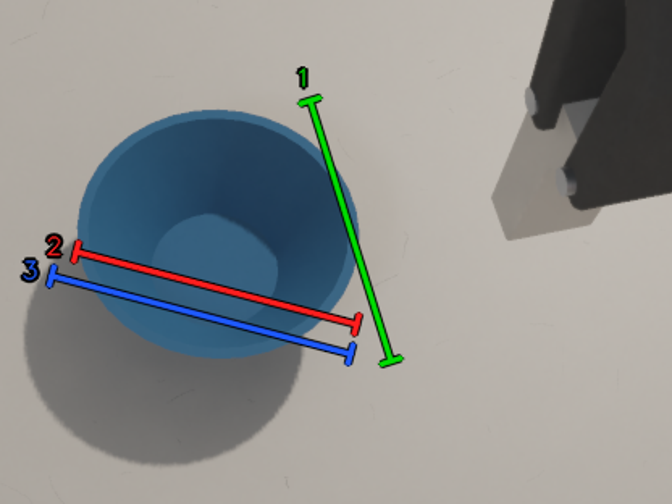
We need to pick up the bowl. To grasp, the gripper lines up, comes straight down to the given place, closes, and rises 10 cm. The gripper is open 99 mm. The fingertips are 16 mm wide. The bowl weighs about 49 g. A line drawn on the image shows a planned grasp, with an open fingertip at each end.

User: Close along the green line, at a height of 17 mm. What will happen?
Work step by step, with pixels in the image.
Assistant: Open fingertips: (310, 100) and (391, 361)
Way in: clear.
The fingers overlap it by 16 mm from their tips.
They meet a corner or a slope.
That's too steep for friction to hold.
Answer: It slips out as the fingers close.
